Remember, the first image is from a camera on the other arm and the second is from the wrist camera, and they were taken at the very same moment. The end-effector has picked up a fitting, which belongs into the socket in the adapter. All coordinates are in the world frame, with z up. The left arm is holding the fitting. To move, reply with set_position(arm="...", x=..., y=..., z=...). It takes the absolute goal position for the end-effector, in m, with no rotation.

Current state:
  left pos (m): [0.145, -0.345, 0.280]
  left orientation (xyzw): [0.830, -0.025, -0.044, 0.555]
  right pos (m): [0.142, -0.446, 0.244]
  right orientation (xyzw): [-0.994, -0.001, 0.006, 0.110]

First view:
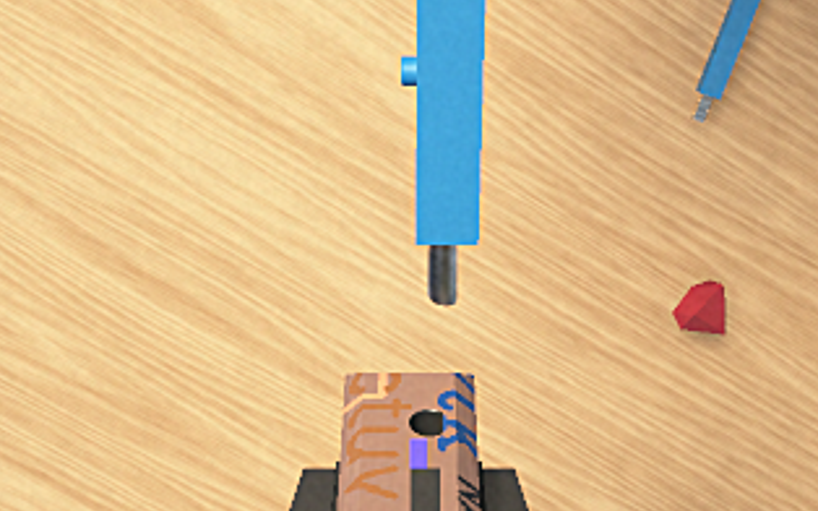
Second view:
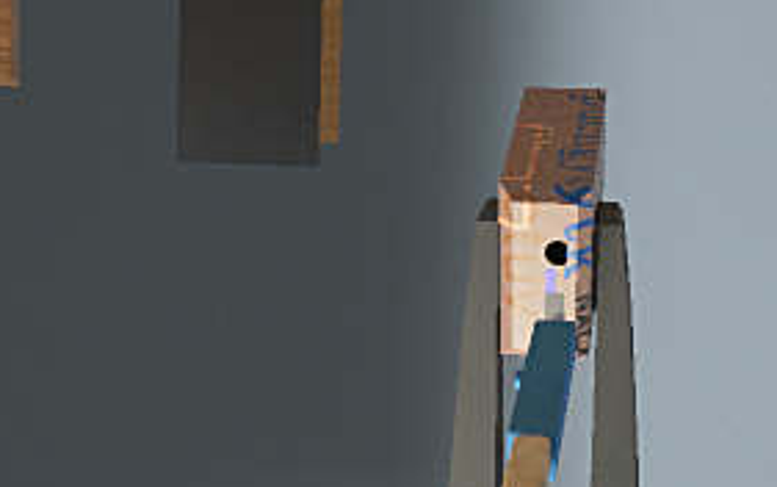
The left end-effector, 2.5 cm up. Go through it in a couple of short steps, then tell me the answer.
Now at [0.145, -0.345, 0.280]
Move by [0.000, 0.000, 0.025]
x: 0.145 + 0.000 = 0.145
y: -0.345 + 0.000 = -0.345
z: 0.280 + 0.025 = 0.305
Answer: set_position(arm="left", x=0.145, y=-0.345, z=0.305)
